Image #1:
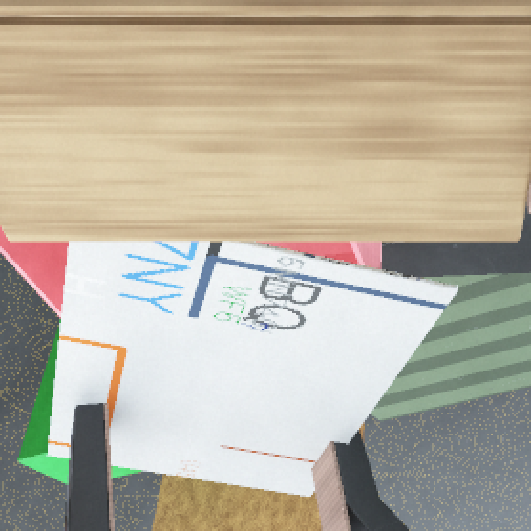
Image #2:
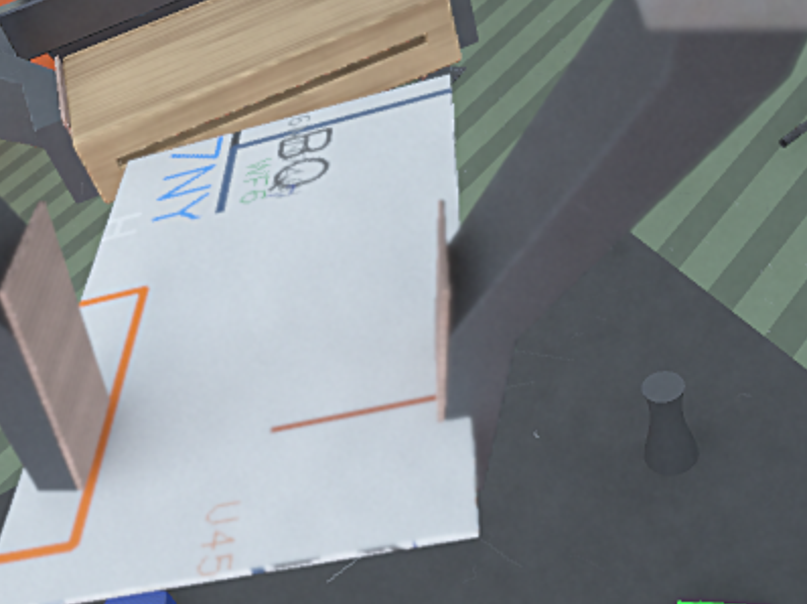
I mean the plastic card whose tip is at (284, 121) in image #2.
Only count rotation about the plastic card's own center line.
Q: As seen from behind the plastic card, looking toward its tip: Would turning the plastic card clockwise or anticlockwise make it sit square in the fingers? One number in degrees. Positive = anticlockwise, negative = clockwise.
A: -16
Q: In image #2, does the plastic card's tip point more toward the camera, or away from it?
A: Away
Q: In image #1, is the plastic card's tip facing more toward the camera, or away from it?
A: Toward
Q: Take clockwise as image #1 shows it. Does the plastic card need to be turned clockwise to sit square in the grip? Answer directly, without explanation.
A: No
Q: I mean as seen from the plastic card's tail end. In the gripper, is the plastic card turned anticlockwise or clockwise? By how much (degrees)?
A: 16° anticlockwise
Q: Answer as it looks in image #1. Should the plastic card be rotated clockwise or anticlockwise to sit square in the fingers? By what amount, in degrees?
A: 16° anticlockwise
